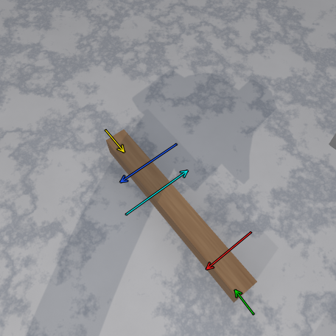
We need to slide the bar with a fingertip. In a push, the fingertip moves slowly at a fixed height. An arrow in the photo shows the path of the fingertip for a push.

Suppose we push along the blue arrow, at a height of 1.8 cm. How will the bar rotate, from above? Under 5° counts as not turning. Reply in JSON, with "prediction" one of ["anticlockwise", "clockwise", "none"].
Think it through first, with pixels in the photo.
The push goes from [176, 144] to [120, 181].
In the photo, it goes mostly left.
The center of mass is at [174, 208].
The push's line passes above the center of mass.
Pushing left, above the center of mass, turns it counterclockwise.
Answer: {"prediction": "anticlockwise"}
